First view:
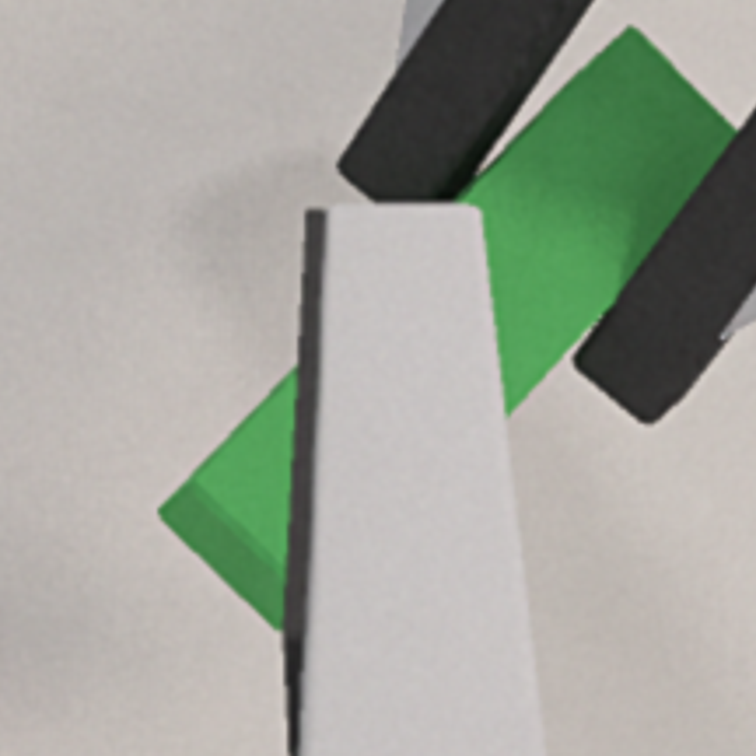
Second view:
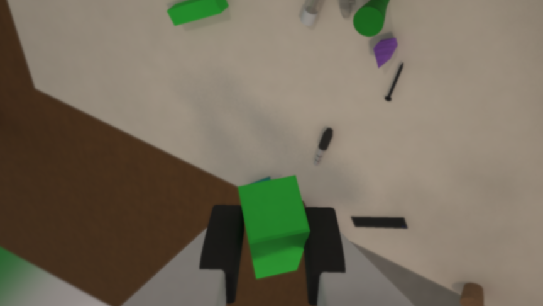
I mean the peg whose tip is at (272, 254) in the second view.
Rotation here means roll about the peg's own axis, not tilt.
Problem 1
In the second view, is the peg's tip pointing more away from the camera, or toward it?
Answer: away

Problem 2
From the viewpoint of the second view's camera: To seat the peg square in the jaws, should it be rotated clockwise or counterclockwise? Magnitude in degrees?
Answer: 14° clockwise

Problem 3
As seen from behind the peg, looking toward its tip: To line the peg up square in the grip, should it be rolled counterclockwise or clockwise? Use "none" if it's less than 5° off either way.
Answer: clockwise

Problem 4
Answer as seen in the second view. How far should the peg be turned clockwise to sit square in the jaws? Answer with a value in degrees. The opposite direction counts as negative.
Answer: 14
